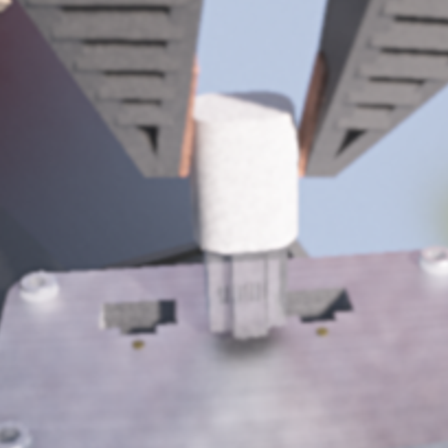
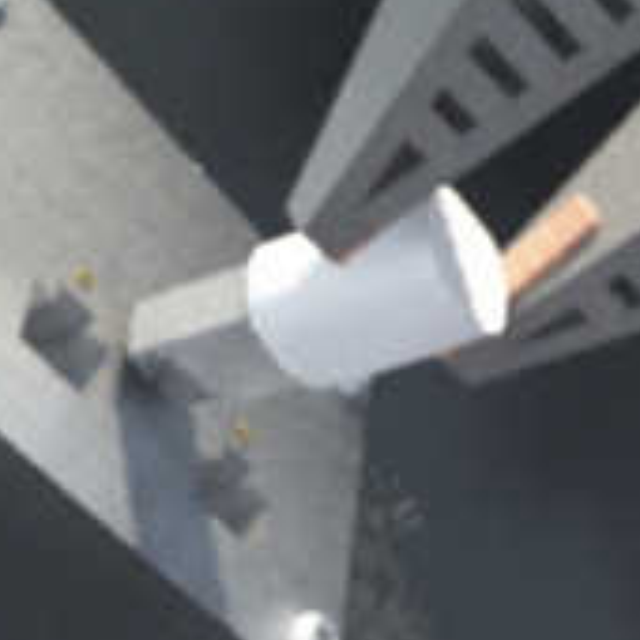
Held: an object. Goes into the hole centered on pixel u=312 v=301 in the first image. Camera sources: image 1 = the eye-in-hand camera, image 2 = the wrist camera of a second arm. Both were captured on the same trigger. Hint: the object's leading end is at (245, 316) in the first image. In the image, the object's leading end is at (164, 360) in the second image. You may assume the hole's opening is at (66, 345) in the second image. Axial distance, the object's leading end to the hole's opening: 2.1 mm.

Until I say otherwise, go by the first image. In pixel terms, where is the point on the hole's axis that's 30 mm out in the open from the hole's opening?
(317, 131)

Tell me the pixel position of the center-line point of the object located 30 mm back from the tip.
(242, 138)

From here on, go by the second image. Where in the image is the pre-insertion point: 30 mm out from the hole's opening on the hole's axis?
(331, 254)

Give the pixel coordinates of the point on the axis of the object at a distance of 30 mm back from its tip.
(422, 274)

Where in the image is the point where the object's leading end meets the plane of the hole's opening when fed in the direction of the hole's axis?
(147, 365)

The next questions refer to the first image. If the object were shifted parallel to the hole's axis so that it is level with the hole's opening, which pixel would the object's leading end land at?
(246, 328)

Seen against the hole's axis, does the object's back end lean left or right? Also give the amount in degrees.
0.0 deg

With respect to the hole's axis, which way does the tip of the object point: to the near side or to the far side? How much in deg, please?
0.0 deg

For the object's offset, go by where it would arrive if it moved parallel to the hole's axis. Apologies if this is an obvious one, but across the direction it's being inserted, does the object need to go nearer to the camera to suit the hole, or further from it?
further

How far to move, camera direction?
7.5 mm away from the camera.

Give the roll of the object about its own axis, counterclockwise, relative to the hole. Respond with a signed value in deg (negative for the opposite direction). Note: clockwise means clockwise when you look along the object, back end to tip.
+2.3

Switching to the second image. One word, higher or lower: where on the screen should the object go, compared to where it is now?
higher

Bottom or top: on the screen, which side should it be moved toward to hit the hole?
top

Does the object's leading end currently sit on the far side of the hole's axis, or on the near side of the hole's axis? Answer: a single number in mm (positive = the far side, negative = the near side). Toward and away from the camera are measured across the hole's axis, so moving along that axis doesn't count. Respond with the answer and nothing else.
+12.2

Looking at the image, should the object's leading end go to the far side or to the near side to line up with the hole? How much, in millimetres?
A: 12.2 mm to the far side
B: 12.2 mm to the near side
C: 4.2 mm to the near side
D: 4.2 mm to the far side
B
